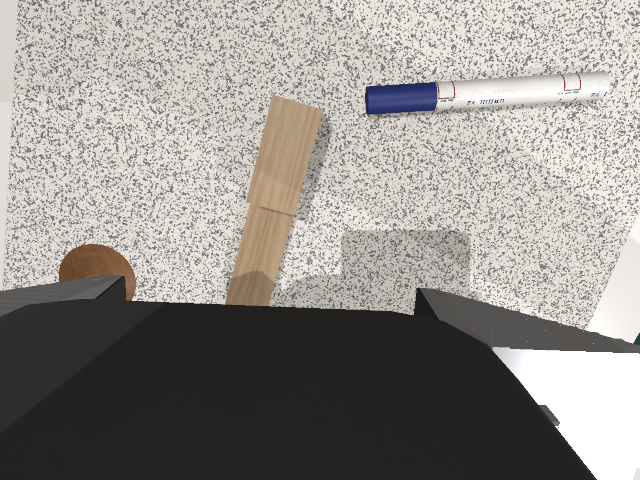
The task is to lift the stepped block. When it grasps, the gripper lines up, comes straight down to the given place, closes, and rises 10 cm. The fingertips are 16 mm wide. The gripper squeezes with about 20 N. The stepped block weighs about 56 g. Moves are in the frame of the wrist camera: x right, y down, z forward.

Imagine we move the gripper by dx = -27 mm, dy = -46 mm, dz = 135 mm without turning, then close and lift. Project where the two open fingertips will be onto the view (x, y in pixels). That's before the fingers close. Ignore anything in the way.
[179, 194] and [323, 201]

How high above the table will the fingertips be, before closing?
14 mm

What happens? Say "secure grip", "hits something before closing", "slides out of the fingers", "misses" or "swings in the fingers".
secure grip
